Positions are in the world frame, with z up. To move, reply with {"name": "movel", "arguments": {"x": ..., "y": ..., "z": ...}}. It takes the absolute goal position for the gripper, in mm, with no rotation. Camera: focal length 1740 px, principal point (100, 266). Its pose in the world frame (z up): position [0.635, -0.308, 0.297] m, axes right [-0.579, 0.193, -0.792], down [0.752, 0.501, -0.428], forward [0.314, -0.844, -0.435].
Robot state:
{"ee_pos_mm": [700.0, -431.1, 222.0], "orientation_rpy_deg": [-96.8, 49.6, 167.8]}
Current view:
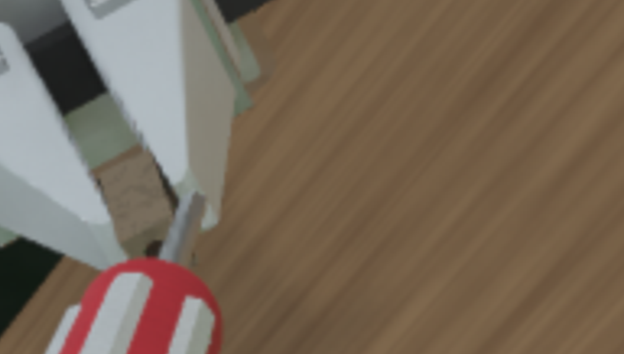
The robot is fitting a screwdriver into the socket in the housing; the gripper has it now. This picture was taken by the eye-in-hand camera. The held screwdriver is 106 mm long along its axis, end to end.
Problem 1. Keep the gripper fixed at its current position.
{"name": "movel", "arguments": {"x": 700.0, "y": -431.1, "z": 222.0}}

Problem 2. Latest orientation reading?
[-96.8, 49.6, 167.8]

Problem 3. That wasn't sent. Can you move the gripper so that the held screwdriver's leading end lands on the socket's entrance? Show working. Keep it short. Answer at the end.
Now at [700.0, -431.1, 222.0]
Move by [9.1, -1.4, -1.2]
x: 700.0 + 9.1 = 709.1
y: -431.1 - 1.4 = -432.5
z: 222.0 - 1.2 = 220.8
Final answer: {"name": "movel", "arguments": {"x": 709.1, "y": -432.5, "z": 220.8}}
